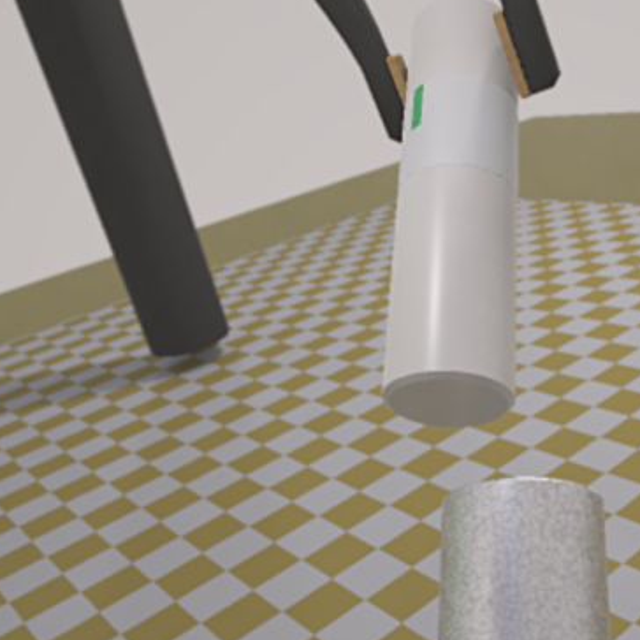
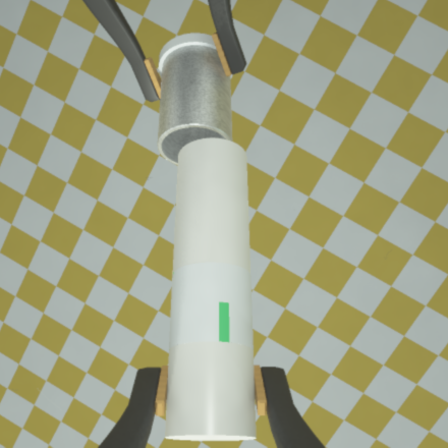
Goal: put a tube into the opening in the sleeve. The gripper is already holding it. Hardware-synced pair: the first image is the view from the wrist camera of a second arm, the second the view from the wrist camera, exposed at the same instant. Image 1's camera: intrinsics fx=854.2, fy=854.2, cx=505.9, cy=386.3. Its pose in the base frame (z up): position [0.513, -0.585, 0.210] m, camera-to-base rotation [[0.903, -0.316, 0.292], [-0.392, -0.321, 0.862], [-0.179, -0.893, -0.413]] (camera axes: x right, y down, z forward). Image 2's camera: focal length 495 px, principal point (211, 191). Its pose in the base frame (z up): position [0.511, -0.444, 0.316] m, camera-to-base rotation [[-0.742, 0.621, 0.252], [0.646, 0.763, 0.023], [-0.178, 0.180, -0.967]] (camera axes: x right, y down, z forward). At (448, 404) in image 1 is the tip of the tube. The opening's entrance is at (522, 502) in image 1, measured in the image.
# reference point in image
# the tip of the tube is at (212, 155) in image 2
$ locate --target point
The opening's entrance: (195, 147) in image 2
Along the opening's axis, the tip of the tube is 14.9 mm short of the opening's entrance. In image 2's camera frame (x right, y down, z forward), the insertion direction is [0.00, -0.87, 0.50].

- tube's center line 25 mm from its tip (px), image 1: (454, 286)
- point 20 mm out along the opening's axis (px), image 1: (521, 403)
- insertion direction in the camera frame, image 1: [0.00, 0.91, -0.42]
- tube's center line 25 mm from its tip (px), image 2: (212, 219)
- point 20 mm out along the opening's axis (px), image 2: (194, 191)
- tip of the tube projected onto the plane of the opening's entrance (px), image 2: (212, 122)
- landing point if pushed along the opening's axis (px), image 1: (446, 483)
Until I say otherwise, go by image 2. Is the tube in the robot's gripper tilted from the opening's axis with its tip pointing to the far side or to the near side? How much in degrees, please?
near side, 0.5 deg
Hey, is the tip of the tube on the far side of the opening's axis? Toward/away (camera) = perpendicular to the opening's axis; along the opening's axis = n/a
no
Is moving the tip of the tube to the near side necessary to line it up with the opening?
no
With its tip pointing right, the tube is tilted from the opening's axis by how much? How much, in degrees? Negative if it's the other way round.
+0.6
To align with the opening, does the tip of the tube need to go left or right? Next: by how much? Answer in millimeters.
left, 6.5 mm
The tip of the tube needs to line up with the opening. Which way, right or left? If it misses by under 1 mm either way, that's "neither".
left
